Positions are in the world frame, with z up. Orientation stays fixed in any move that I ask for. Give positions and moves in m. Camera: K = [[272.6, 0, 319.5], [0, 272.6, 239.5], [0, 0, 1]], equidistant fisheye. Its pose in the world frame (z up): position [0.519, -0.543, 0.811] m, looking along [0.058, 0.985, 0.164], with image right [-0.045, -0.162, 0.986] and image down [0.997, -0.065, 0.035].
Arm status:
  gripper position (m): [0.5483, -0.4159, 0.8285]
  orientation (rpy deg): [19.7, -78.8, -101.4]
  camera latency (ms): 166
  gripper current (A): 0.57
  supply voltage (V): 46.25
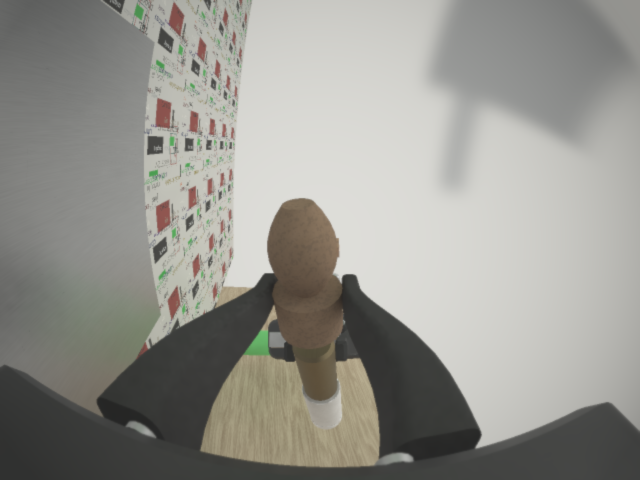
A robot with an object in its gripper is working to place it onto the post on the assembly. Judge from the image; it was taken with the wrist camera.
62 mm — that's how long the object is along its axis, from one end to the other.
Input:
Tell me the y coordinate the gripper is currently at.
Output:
-0.4159 m

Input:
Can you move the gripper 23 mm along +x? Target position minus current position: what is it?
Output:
[0.0230, 0.0000, 0.0000]

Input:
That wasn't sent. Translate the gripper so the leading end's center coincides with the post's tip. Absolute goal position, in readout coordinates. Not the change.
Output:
[0.5657, -0.3999, 0.8323]
